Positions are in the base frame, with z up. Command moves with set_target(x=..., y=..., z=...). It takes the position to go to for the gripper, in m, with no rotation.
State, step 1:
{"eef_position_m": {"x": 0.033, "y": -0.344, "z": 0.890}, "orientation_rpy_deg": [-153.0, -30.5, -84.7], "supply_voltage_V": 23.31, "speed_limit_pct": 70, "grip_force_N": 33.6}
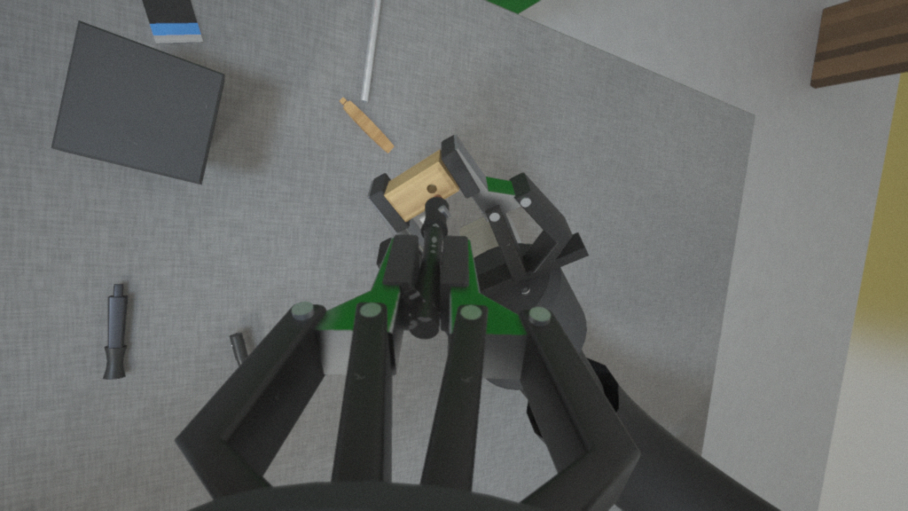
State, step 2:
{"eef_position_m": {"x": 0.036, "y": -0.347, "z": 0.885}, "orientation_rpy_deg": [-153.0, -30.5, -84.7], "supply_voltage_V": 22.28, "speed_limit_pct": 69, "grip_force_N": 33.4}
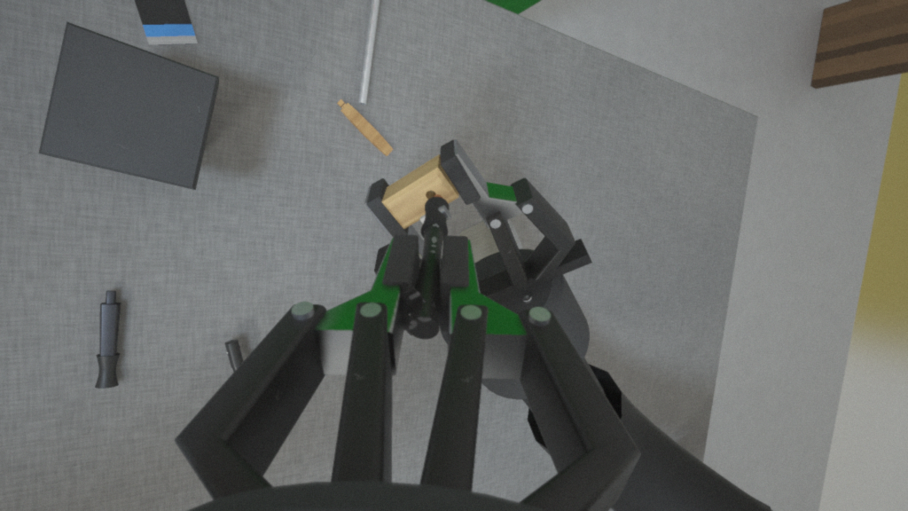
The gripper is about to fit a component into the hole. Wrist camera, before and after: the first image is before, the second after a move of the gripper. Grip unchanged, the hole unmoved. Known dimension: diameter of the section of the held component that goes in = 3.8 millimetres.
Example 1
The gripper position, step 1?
{"x": 0.033, "y": -0.344, "z": 0.890}

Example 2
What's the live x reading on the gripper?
0.036

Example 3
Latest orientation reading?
[-153.0, -30.5, -84.7]
